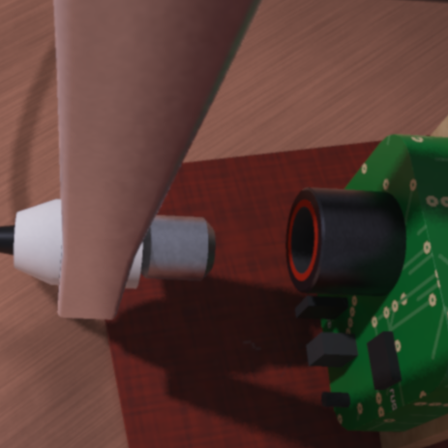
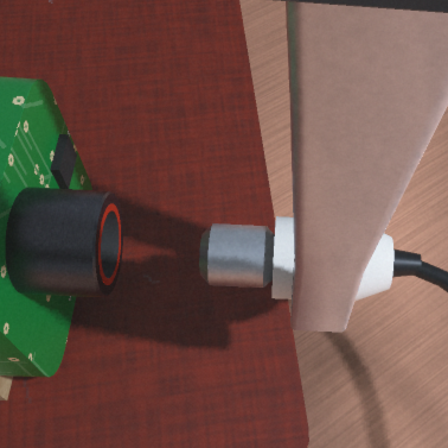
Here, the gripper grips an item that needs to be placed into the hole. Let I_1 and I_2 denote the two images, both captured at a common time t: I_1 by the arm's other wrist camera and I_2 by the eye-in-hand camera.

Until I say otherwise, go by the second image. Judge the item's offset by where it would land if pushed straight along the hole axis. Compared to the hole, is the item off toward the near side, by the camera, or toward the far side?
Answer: Toward the far side, 4.0 mm.
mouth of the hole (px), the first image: [302, 240]
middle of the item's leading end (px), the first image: [210, 249]
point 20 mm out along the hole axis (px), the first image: [197, 234]
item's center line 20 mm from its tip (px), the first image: [105, 244]
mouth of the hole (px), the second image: [110, 244]
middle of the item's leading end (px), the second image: [202, 253]
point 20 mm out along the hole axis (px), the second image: [217, 249]
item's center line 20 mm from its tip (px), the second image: [304, 258]
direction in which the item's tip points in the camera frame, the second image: [-1.00, -0.05, -0.06]
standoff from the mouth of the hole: 16.6 mm
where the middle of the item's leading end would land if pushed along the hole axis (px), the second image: [115, 249]
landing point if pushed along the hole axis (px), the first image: [296, 253]
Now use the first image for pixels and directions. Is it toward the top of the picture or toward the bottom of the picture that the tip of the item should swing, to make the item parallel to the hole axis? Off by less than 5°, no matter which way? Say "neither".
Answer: neither
